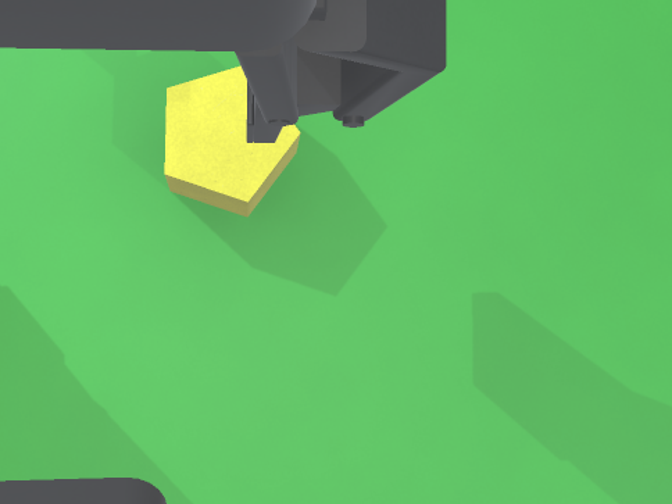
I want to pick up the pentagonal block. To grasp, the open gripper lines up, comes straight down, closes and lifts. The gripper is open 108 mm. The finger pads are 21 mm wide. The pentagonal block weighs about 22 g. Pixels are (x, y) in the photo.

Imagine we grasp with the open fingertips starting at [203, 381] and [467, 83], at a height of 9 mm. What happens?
The fingers miss it, and close on air.
